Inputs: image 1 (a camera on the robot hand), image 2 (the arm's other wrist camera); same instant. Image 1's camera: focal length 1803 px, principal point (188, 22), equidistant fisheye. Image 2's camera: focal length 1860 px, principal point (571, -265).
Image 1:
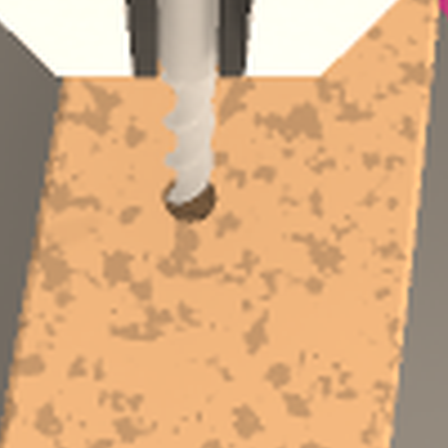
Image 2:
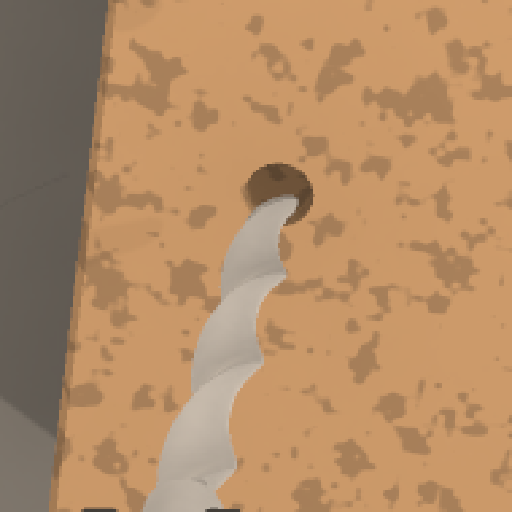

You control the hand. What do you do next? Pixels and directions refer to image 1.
It's lined up and straight, so guide it straight in.
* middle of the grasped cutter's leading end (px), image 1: (188, 189)
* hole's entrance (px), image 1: (190, 197)
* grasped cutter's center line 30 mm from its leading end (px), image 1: (188, 56)
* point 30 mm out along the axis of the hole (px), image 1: (190, 70)
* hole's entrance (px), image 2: (278, 195)
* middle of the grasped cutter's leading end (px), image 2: (271, 213)
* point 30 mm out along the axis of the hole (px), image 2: (195, 484)
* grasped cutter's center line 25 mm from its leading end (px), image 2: (201, 451)
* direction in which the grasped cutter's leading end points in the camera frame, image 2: [-0.02, -0.21, 0.98]
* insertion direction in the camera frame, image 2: [-0.02, -0.21, 0.98]
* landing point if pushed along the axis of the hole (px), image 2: (276, 195)
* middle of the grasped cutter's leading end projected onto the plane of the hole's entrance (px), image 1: (188, 197)
